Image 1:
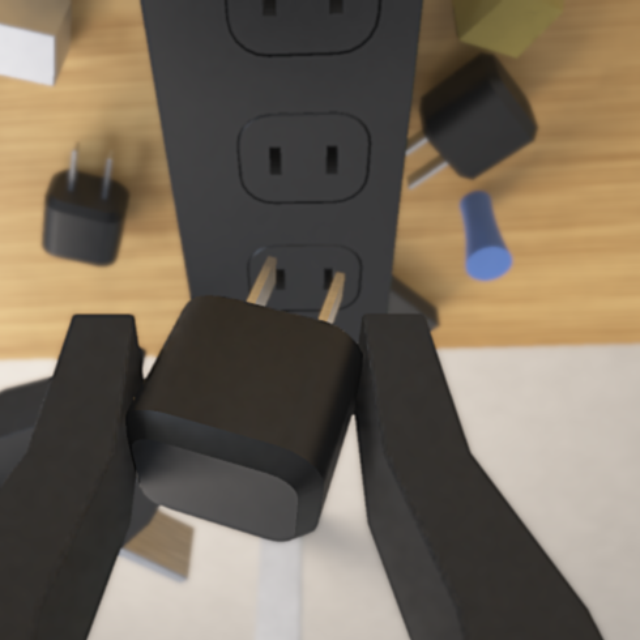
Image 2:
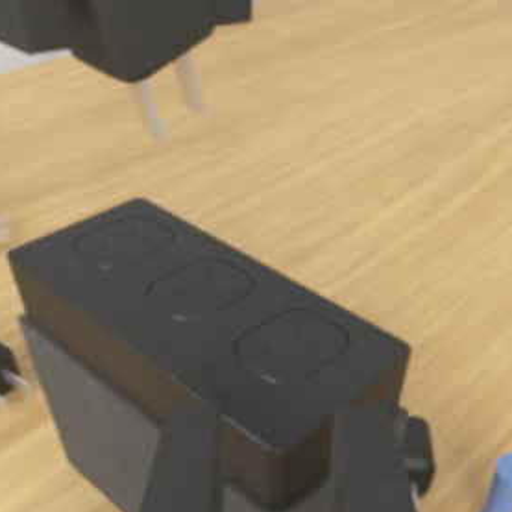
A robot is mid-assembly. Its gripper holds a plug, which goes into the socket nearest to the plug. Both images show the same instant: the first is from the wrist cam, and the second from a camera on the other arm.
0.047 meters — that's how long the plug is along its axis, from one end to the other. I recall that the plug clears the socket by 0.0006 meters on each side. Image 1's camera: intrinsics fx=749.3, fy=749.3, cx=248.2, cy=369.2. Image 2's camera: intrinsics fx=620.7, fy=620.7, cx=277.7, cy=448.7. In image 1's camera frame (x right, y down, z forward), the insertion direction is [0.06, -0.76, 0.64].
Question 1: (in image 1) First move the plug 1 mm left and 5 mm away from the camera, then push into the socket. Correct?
Not yet. Swing the plug's back end 16° right, pivoting on its tip. Turn it 3° counterclockwise, as seen from its back end. Then make that move, and push it straight in.
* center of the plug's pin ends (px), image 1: (305, 276)
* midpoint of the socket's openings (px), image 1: (303, 160)
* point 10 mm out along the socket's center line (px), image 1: (303, 187)
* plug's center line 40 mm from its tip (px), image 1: (231, 454)
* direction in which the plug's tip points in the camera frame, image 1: [0.33, -0.74, 0.58]
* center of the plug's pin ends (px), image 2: (175, 123)
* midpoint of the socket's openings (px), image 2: (200, 287)
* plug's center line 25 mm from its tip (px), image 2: (140, 11)
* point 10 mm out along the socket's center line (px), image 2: (198, 256)
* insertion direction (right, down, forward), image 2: [-0.02, 0.66, 0.75]
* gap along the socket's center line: 44 mm
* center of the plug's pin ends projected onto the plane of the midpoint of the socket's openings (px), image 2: (190, 279)
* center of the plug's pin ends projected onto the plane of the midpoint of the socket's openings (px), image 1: (306, 139)
